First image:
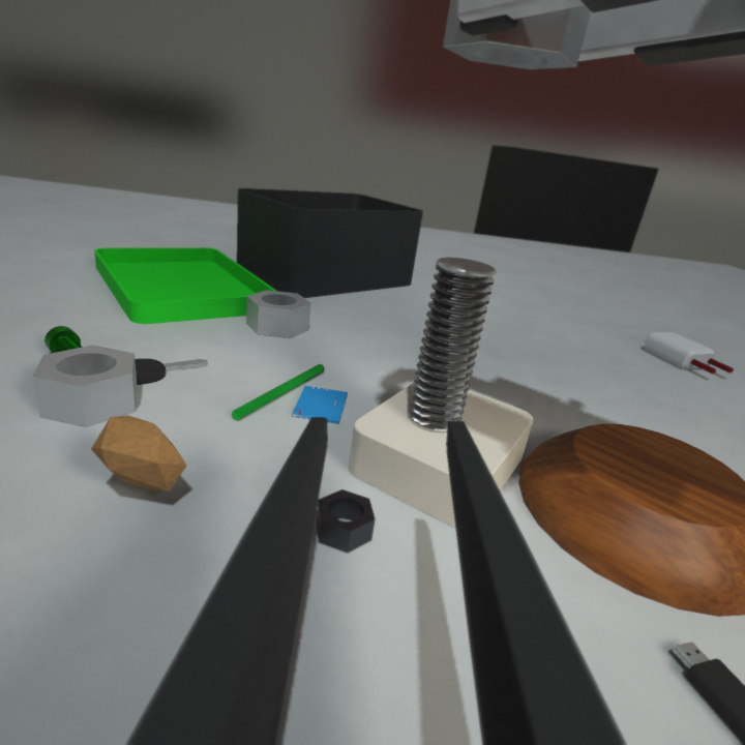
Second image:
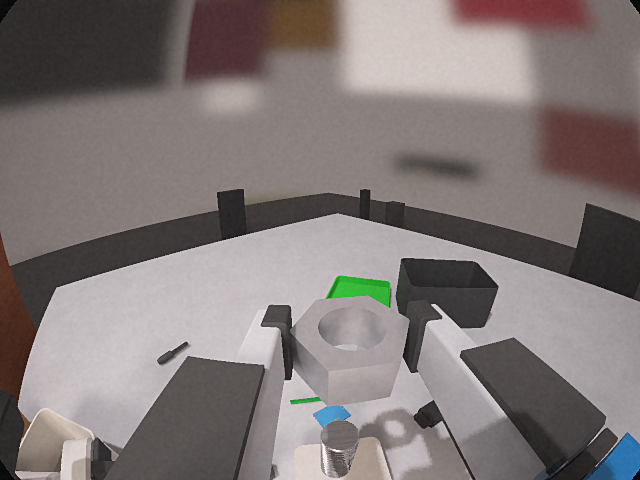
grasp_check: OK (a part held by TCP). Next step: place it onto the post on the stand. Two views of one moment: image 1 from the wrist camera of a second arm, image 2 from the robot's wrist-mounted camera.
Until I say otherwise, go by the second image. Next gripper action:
It's lined up and straight, so slide it straight on.
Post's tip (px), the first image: [466, 264]
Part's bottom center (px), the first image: [509, 57]
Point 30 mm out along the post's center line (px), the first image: [483, 181]
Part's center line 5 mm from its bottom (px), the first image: [513, 39]
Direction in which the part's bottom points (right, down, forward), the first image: [-0.13, 0.90, 0.42]
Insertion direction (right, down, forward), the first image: [-0.13, 0.90, 0.42]
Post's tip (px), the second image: [340, 434]
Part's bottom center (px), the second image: [348, 364]
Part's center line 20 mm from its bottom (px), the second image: [352, 327]
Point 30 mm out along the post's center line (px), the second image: [343, 411]
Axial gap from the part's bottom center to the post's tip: 68.7 mm
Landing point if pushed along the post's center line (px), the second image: [340, 434]
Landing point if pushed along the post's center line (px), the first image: [466, 264]
